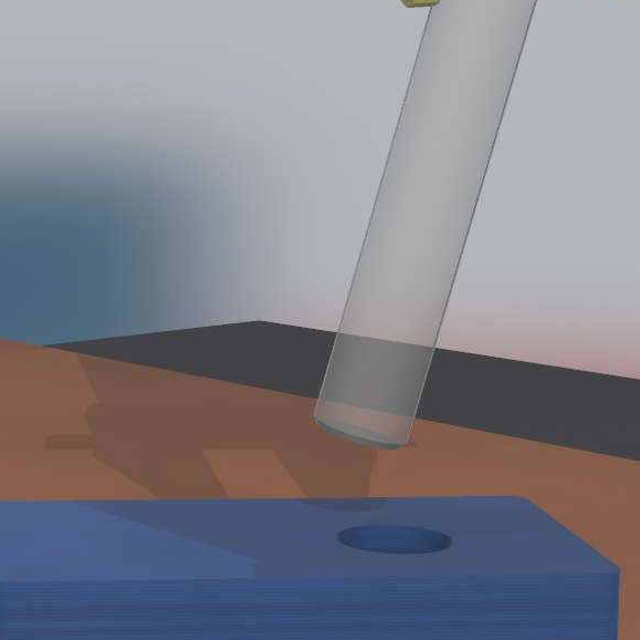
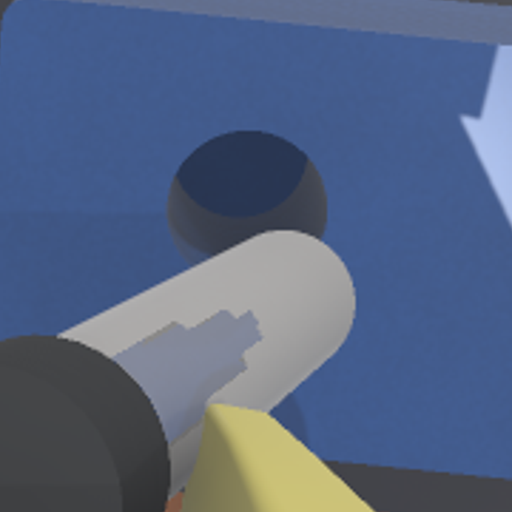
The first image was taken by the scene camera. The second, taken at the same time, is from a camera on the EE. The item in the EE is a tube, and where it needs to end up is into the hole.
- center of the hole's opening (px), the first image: [394, 539]
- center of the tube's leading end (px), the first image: [358, 434]
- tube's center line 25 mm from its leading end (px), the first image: [407, 264]
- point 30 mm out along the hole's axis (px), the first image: [399, 325]
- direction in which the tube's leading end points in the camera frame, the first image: [-0.25, 0.96, 0.14]
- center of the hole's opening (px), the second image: [247, 210]
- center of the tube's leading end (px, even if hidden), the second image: [286, 300]
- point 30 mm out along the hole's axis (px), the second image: [254, 273]
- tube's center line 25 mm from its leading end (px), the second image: [228, 339]
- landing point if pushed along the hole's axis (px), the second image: [280, 270]
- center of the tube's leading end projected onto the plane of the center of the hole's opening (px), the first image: [356, 529]

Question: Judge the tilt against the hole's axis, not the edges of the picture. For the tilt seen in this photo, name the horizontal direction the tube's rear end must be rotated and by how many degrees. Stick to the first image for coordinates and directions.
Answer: Left, 14°

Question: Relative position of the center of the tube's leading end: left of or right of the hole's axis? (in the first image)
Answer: left

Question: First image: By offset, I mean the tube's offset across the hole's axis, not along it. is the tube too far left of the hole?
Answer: yes

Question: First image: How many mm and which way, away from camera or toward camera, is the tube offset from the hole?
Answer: 5 mm away from the camera.
